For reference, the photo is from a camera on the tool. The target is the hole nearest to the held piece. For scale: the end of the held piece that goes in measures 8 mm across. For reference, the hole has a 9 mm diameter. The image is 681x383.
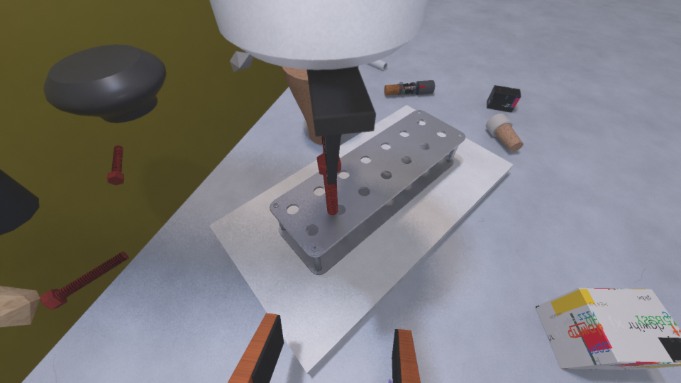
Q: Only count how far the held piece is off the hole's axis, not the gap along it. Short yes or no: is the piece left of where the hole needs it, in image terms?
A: Yes

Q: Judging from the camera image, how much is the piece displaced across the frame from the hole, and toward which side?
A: 4.9 mm toward the left

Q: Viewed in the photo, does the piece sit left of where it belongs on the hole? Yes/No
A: Yes
